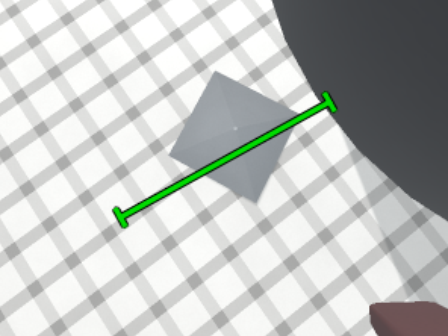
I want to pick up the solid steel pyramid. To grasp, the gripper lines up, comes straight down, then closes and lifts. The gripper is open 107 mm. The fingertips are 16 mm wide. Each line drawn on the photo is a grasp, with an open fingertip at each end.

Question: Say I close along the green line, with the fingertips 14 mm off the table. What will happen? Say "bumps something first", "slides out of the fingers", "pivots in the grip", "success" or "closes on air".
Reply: slides out of the fingers
